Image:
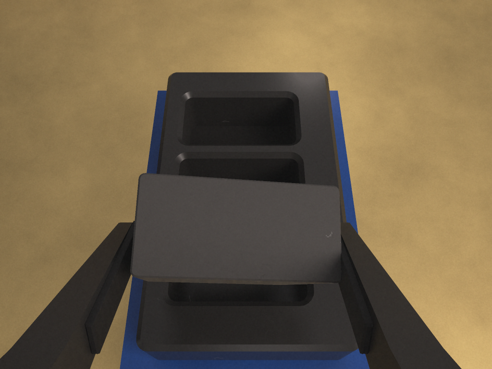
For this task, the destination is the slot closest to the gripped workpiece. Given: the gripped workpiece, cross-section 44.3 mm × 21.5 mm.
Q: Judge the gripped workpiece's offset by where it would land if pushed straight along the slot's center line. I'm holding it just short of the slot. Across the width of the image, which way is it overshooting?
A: To the left.
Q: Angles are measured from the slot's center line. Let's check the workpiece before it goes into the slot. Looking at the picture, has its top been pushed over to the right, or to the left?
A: Right
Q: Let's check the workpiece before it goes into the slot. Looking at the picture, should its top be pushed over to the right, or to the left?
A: Left
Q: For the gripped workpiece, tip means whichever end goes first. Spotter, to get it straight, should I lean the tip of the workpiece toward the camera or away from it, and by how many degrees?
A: Toward the camera, 16°
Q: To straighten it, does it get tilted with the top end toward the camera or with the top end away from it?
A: Top away
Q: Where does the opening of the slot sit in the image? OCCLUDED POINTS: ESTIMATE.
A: (237, 263)
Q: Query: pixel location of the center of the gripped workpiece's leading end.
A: (218, 248)
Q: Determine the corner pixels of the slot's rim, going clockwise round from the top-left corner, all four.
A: (172, 230), (303, 230), (308, 300), (166, 300)
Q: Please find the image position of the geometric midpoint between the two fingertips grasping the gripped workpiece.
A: (234, 232)
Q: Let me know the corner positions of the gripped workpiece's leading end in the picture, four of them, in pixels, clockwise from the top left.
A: (149, 212), (285, 219), (285, 285), (144, 281)
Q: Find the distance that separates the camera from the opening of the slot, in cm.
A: 14.9 cm
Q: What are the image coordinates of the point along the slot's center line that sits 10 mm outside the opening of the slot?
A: (237, 253)
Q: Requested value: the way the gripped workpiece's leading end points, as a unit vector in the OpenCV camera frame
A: [-0.17, 0.24, 0.95]
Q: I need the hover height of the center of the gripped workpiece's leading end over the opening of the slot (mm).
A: 16.2
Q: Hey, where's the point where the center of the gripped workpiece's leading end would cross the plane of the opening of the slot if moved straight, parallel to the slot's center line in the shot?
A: (220, 265)
